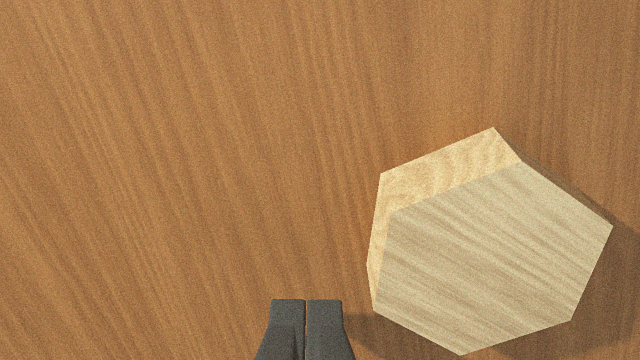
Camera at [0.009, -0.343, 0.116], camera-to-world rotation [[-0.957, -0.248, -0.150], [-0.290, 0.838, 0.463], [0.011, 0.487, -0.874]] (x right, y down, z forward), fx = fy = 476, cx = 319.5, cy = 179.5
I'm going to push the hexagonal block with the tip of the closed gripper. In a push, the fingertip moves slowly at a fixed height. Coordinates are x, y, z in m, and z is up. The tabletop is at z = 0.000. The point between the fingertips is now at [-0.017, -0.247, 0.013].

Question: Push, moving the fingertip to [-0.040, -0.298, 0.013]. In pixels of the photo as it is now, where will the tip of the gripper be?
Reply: [450, 181]

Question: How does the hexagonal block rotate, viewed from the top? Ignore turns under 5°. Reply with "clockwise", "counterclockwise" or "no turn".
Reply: clockwise
